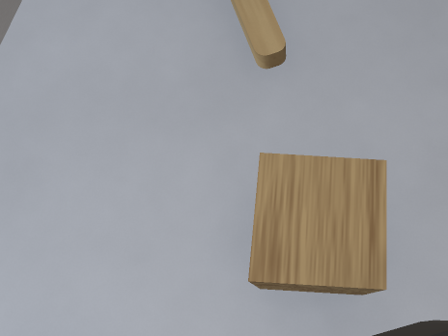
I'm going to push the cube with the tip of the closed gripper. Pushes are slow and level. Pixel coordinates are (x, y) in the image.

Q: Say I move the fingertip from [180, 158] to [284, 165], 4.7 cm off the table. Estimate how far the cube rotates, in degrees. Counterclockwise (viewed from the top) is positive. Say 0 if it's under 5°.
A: -17
